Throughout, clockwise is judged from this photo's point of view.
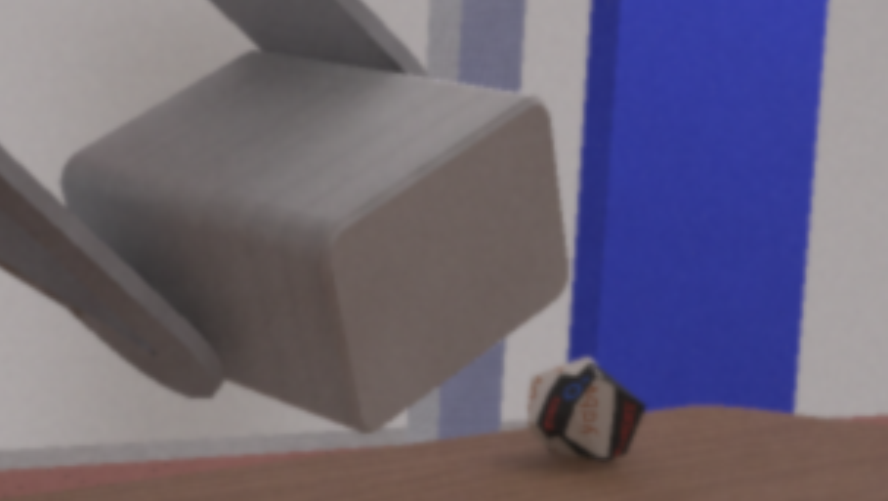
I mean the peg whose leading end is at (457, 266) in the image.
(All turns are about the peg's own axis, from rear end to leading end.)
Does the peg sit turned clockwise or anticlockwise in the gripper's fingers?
Clockwise
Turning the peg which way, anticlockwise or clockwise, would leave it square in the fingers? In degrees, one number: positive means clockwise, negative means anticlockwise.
-21
